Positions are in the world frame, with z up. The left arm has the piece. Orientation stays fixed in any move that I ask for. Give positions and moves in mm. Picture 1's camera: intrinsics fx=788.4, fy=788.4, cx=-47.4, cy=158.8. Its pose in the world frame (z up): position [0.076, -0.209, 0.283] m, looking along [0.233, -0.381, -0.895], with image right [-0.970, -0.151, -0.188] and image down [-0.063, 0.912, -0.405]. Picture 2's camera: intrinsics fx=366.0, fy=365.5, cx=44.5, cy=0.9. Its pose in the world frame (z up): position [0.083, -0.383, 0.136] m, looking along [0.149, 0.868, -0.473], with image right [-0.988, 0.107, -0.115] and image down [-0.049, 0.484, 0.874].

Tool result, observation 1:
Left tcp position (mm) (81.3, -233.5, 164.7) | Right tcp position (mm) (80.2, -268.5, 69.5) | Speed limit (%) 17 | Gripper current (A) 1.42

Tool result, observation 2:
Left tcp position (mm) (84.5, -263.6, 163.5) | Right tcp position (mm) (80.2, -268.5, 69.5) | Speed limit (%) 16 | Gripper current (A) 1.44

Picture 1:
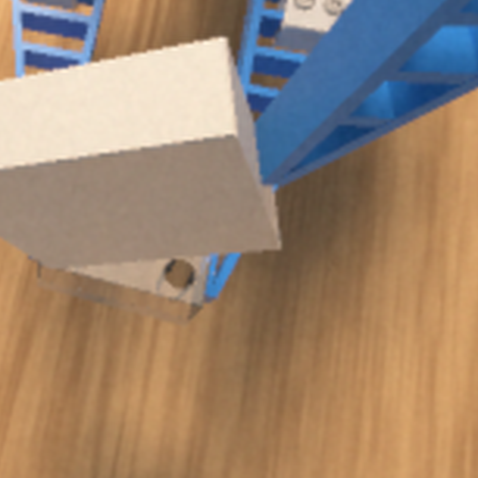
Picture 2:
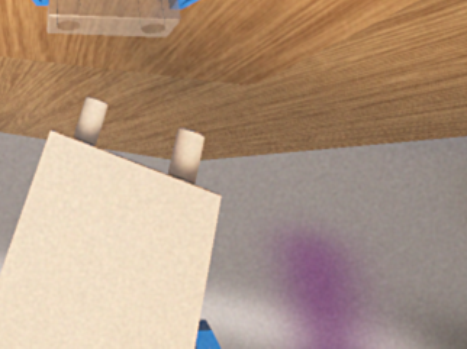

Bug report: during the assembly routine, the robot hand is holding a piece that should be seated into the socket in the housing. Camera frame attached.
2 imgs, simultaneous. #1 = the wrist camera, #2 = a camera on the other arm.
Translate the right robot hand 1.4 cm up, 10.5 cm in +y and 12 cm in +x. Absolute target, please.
(200.2, -163.5, 83.5)

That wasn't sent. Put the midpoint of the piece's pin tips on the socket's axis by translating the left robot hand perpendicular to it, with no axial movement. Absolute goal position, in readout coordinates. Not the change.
(92.1, -266.8, 164.2)
